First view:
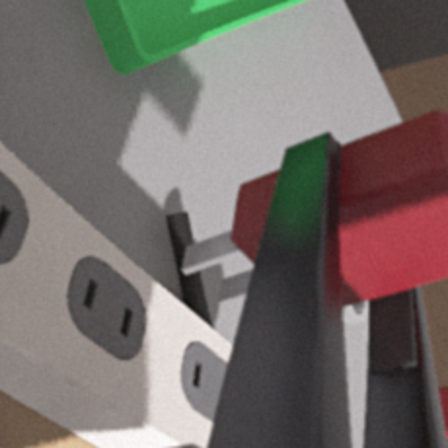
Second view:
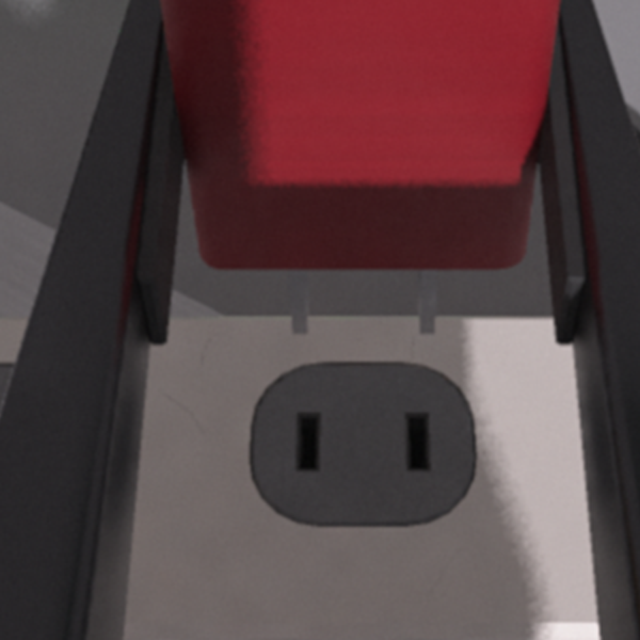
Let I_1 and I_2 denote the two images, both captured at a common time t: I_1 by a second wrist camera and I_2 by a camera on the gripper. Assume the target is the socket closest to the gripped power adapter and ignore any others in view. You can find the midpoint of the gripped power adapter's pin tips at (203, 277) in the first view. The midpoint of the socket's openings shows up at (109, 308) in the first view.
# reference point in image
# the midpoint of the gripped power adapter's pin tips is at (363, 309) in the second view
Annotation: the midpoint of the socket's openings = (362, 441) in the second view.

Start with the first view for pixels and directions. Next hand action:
It's lined up and straight, so guide it straight in.
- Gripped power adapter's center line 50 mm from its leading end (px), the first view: (422, 204)
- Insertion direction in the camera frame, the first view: [-0.89, 0.29, 0.35]
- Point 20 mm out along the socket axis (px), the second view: (362, 352)
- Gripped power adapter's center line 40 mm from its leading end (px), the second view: (361, 45)
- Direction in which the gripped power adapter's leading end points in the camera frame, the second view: [0.01, 0.64, 0.77]
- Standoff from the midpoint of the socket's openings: 28.4 mm
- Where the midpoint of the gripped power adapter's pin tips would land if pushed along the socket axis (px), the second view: (363, 441)
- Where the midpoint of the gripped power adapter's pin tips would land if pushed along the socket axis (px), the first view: (109, 308)
